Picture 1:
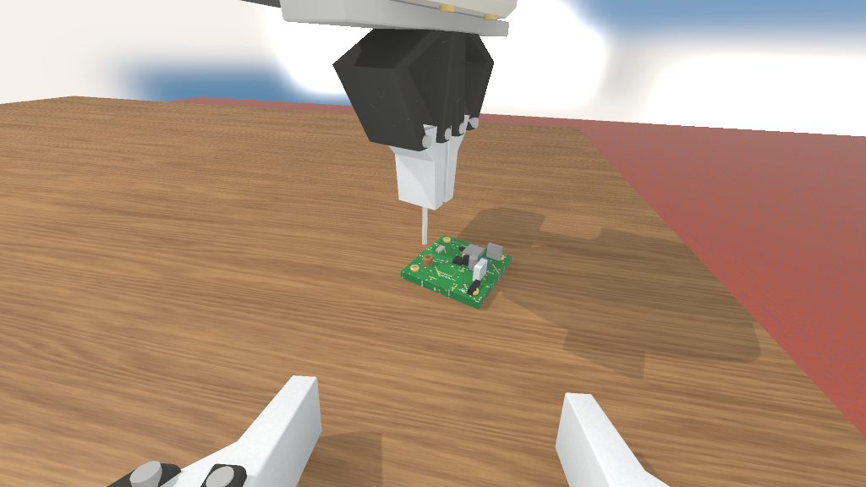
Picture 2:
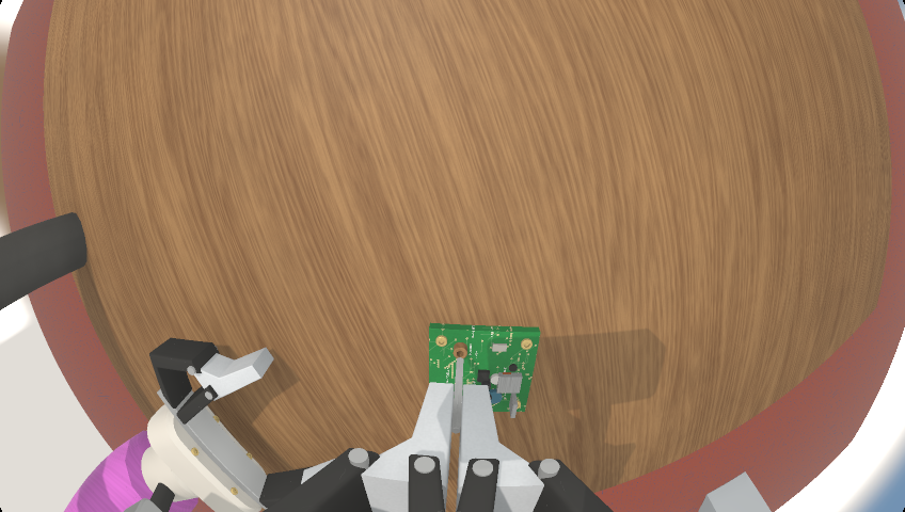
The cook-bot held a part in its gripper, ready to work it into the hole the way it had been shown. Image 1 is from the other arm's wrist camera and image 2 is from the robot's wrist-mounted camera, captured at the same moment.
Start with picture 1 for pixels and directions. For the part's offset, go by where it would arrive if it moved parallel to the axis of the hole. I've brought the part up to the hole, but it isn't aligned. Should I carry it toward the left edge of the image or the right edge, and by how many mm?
The right edge, 2.0 mm
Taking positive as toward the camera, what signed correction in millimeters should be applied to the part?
+1.3 mm
